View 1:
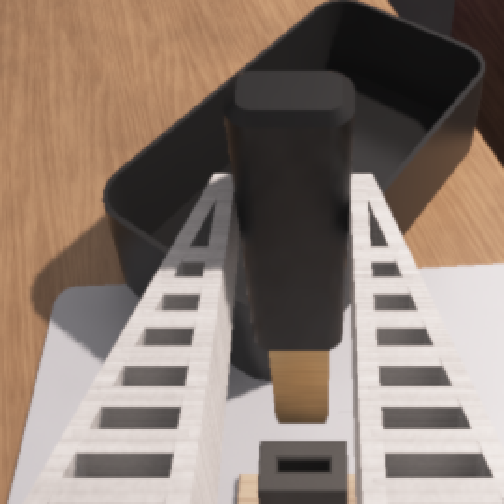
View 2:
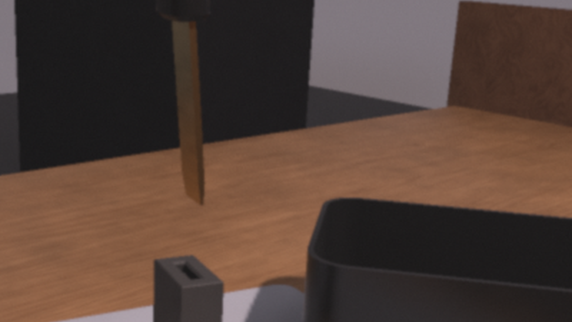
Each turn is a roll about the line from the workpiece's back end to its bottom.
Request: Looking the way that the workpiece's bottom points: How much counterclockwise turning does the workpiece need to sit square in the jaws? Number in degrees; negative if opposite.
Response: 0
